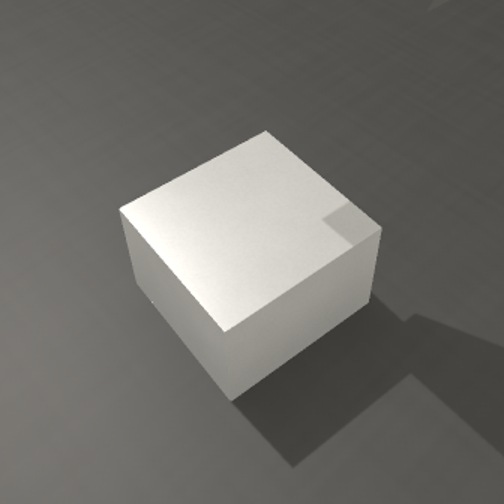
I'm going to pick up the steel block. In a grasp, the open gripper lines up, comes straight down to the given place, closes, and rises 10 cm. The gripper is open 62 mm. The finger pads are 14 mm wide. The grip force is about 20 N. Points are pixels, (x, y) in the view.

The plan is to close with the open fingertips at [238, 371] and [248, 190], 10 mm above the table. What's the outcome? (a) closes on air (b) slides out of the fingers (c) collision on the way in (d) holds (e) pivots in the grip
c
